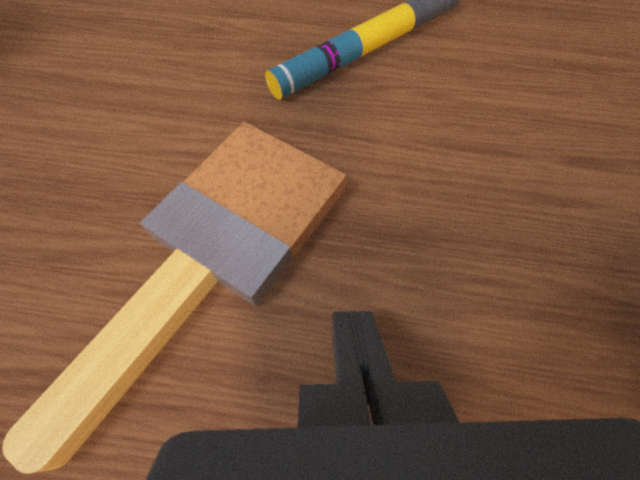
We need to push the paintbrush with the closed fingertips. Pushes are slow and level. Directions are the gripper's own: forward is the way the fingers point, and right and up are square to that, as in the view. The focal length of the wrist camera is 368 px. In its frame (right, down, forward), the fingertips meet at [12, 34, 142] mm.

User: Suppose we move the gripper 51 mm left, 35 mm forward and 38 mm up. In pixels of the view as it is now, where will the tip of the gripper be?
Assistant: [231, 215]

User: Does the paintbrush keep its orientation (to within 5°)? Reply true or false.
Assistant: false
